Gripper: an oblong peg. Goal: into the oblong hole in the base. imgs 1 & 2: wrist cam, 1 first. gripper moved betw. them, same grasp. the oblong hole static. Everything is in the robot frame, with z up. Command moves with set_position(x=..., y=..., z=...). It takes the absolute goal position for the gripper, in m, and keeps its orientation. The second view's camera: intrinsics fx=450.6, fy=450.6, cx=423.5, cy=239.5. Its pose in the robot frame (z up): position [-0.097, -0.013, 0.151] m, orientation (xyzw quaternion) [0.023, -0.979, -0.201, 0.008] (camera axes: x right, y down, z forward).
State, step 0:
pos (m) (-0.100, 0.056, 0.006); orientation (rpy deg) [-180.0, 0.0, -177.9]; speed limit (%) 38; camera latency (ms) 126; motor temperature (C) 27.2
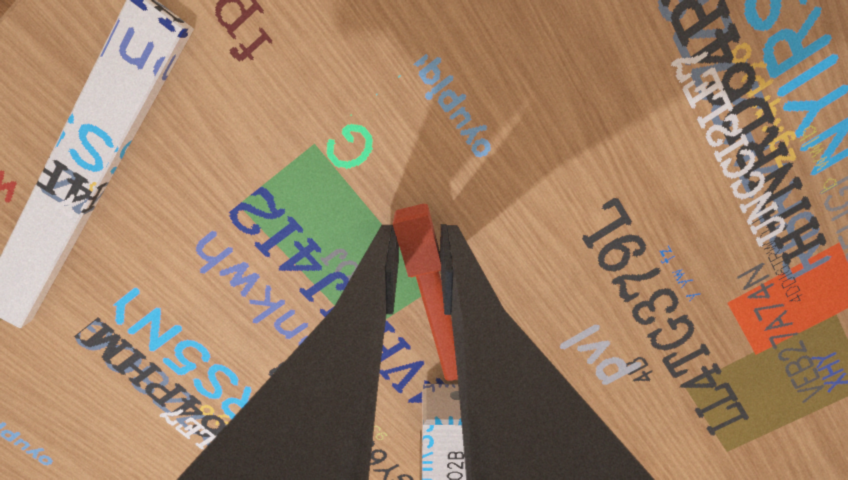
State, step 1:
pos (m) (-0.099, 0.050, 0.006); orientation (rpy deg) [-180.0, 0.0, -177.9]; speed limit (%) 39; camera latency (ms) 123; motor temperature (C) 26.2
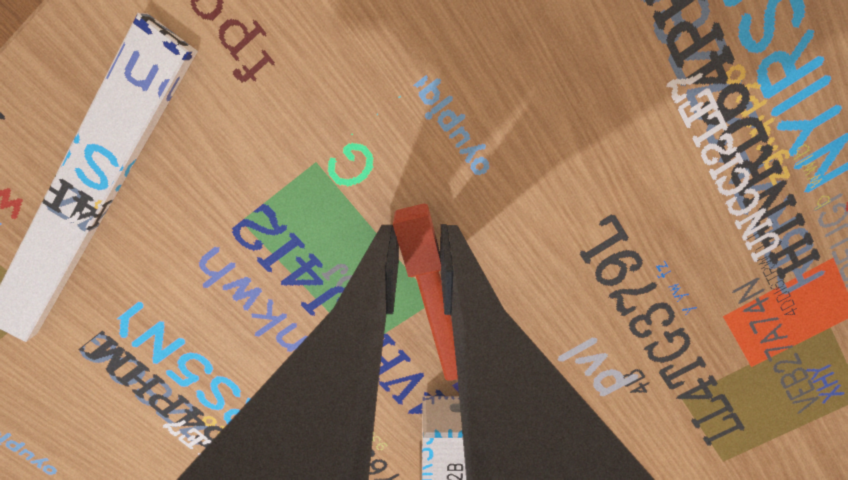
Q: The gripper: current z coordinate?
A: 0.006 m
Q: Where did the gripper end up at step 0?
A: (-0.100, 0.056, 0.006)
